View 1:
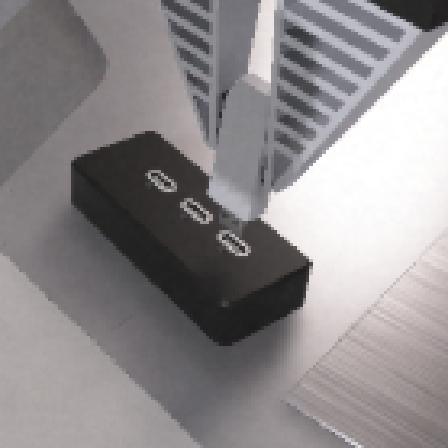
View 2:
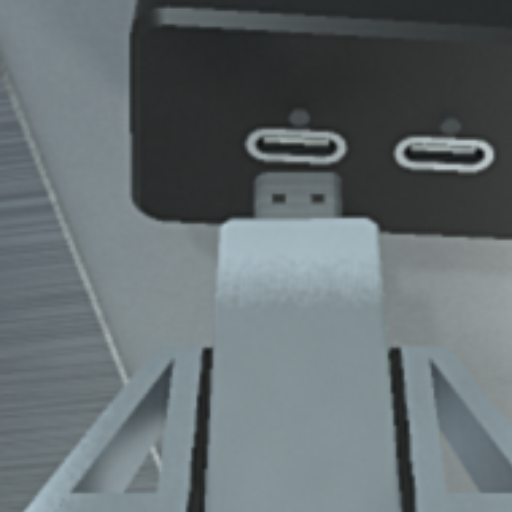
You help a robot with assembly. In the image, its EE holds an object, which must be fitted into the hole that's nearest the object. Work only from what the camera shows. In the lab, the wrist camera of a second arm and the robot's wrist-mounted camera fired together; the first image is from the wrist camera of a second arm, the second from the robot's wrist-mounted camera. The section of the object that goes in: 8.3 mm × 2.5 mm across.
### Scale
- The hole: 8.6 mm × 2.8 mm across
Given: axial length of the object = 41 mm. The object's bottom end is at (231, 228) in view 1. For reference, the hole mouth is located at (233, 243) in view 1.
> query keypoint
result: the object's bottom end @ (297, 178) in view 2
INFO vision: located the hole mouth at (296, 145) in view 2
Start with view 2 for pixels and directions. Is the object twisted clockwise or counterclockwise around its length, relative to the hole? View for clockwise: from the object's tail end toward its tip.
counterclockwise

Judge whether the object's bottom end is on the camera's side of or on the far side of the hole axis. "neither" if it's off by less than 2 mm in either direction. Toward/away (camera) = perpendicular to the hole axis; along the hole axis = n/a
neither

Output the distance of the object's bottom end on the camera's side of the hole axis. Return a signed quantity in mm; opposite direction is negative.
+1.5
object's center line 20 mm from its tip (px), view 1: (245, 161)
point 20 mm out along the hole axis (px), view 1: (242, 181)
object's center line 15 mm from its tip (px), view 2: (299, 319)
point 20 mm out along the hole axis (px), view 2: (295, 311)
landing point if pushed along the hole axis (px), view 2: (297, 135)
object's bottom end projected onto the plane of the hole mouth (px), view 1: (229, 245)
